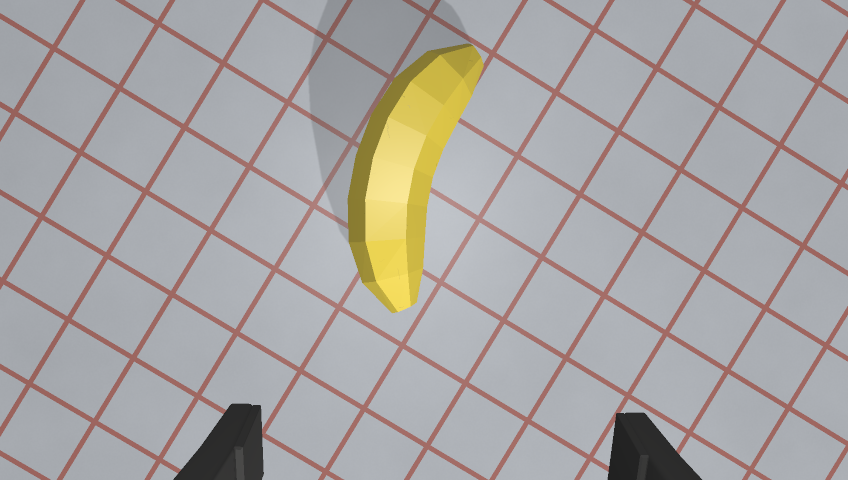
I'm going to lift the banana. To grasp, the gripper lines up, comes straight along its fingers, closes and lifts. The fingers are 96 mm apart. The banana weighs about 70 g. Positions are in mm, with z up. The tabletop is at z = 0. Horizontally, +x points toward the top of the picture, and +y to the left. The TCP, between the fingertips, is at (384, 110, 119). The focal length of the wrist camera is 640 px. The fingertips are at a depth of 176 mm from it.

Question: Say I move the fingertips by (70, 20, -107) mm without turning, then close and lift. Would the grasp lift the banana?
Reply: Yes.

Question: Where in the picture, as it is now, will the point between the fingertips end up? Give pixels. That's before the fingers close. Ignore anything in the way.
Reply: (382, 204)

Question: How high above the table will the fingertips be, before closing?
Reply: 12 mm

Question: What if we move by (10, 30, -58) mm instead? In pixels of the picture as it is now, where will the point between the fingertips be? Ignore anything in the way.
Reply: (348, 363)

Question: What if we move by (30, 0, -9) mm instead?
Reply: (436, 328)
